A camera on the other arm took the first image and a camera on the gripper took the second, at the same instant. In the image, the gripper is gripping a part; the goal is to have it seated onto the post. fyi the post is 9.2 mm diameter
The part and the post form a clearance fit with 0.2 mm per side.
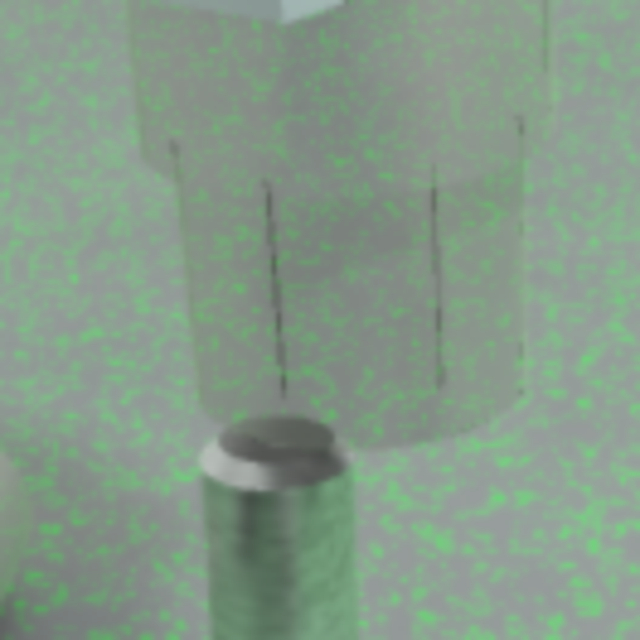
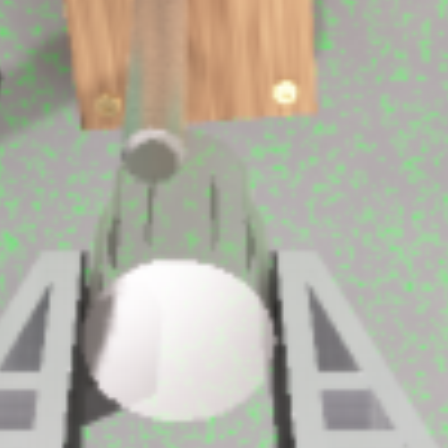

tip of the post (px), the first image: [276, 439]
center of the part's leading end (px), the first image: [362, 385]
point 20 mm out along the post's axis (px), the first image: [262, 102]
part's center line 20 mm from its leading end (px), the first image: [341, 43]
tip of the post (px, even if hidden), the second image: [153, 161]
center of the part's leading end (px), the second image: [182, 191]
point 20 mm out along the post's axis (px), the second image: [150, 237]
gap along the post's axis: 3 mm
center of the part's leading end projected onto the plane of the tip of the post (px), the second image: [182, 182]
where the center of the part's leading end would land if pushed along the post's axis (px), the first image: [363, 426]
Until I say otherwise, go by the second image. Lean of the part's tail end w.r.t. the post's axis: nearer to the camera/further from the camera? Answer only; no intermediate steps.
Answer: nearer
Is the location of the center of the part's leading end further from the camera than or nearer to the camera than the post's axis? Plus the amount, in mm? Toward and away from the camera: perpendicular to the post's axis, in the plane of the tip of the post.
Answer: further, 3 mm
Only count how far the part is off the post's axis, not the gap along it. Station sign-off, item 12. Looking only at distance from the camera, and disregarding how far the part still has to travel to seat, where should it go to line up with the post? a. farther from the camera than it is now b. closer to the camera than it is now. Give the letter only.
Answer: b
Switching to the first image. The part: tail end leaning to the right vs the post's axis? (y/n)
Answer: no
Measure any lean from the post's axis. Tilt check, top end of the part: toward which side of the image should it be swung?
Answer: Right
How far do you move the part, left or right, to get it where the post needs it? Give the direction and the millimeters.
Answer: 5 mm left
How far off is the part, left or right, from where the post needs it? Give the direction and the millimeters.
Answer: 5 mm right
